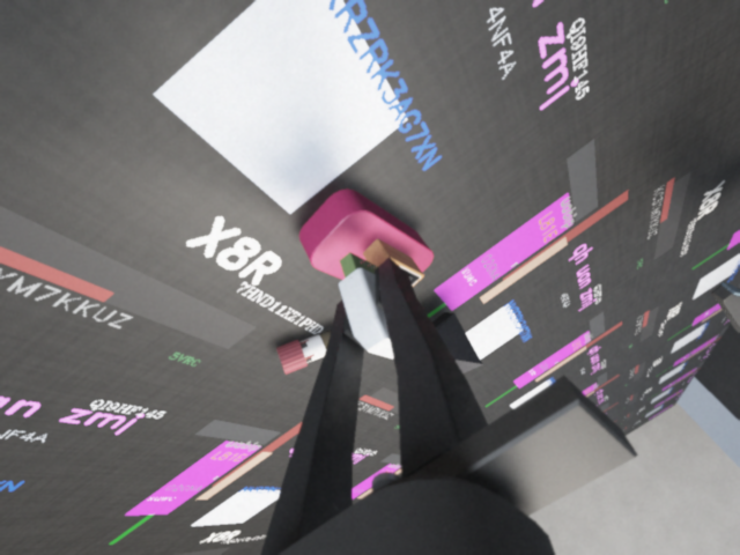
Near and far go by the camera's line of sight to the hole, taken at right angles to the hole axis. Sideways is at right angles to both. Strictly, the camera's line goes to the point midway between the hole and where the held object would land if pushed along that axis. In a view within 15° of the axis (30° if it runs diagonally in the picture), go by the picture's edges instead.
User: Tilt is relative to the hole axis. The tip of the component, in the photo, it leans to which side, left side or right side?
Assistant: right
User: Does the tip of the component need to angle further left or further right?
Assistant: Further left
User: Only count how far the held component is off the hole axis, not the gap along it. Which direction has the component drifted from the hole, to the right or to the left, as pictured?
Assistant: It has drifted to the left.
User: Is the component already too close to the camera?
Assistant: Yes
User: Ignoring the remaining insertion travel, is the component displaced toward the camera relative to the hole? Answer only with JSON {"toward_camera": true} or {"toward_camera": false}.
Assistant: {"toward_camera": true}
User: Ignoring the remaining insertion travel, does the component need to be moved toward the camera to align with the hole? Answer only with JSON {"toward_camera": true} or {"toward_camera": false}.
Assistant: {"toward_camera": false}
